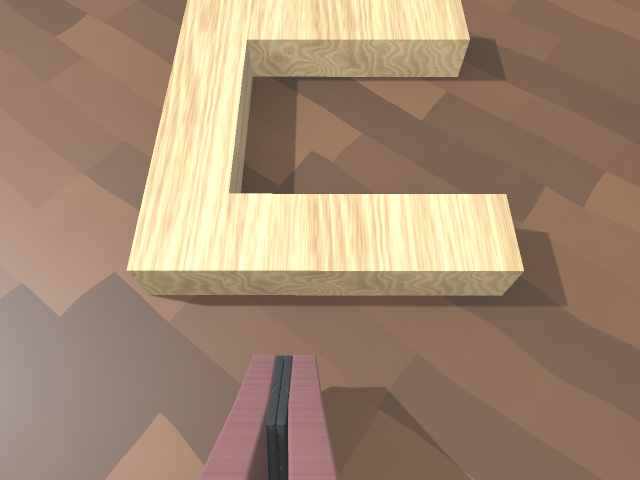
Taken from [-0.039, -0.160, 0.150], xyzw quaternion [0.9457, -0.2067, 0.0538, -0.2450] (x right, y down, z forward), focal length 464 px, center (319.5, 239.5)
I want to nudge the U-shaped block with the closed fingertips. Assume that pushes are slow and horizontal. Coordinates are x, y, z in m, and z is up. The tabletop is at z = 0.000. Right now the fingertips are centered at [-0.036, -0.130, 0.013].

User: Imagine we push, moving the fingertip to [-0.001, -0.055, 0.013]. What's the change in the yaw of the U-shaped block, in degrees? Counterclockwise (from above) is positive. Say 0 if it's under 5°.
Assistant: 0
